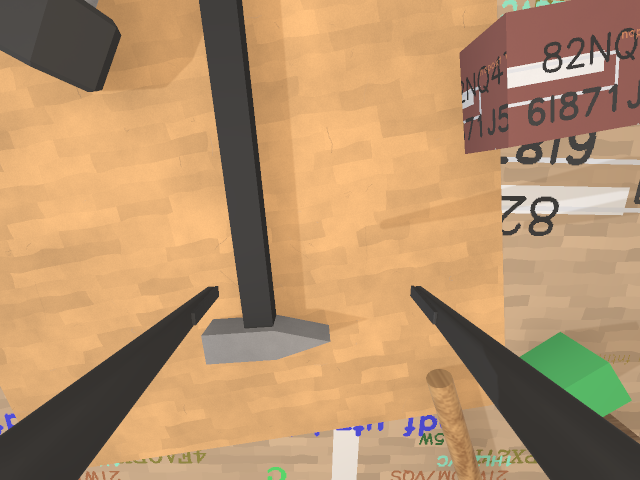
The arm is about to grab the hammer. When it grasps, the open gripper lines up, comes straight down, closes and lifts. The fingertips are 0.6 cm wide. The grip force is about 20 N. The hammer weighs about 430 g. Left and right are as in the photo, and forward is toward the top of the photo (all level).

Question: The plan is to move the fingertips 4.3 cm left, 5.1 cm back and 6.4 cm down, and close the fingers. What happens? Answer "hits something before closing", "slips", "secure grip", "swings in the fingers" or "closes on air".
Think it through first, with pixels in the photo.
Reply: Open fingertips: (196, 319) and (325, 319)
Their height above the table: 1.3 cm
Way in: clear.
The fingers overlap it by 0.6 cm from their tips.
Width at the pads: 2.4 cm
Once gripped, the pads press on it head-on.
Weight: about 430 g
Center of mass: (256, 317), 0.2 cm horizontally from the middle of where it's gripped
The pads can hold that.
Answer: secure grip
